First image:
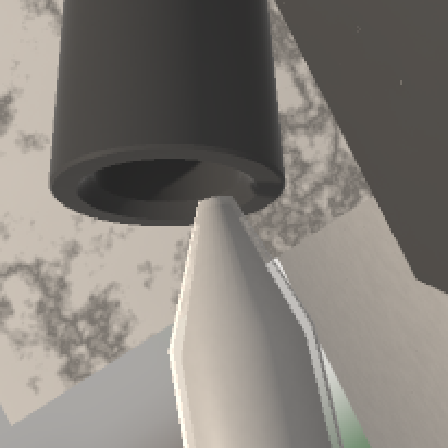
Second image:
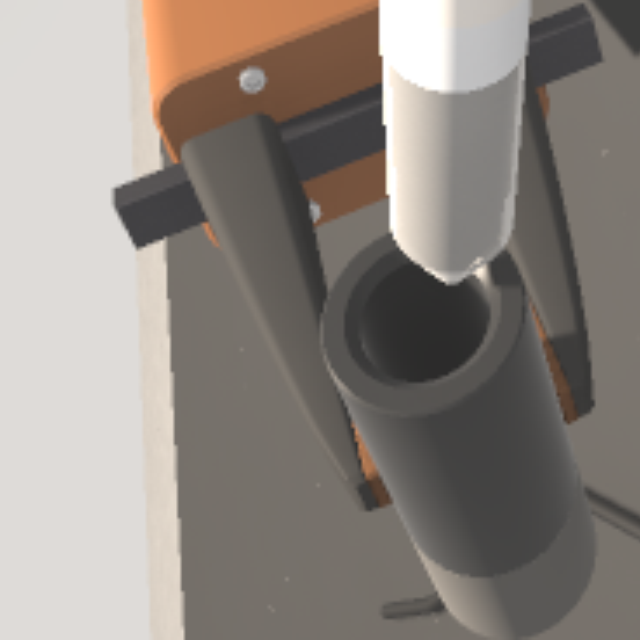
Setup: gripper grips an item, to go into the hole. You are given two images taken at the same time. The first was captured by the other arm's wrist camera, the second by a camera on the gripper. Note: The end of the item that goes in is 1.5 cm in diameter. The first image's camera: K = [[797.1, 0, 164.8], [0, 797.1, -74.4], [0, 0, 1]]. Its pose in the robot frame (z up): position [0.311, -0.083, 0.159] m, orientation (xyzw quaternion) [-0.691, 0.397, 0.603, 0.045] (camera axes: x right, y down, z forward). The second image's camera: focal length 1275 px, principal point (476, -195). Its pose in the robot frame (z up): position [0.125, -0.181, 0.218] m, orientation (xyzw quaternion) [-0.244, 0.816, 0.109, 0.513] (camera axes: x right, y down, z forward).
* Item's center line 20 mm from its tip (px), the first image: (256, 411)
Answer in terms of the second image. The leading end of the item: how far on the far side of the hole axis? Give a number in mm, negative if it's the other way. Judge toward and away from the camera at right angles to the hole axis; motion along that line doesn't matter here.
2.6
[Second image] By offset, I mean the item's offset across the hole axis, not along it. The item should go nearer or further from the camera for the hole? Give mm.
Nearer, 2.6 mm.
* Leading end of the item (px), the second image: (451, 269)
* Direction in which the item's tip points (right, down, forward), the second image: [-0.02, 0.74, 0.67]
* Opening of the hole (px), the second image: (421, 310)
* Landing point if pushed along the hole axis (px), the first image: (214, 183)
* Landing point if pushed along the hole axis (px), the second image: (453, 277)
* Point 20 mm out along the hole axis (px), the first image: (168, 396)
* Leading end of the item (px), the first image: (215, 199)
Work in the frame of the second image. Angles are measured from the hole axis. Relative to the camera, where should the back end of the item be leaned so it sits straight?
Away from the camera
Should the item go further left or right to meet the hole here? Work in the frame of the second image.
left
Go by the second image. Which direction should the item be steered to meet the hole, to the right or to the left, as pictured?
It should be steered to the left.
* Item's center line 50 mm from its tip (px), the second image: (454, 26)
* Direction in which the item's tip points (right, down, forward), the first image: [-0.17, -0.87, 0.47]
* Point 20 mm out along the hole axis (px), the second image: (385, 217)
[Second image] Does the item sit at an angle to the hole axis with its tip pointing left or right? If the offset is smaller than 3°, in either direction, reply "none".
Left
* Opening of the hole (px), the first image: (167, 192)
